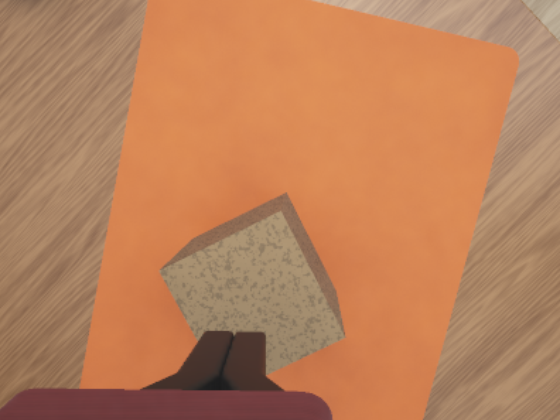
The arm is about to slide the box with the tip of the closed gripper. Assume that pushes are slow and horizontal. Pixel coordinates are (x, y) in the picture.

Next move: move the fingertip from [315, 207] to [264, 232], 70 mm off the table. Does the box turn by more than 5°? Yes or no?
Yes
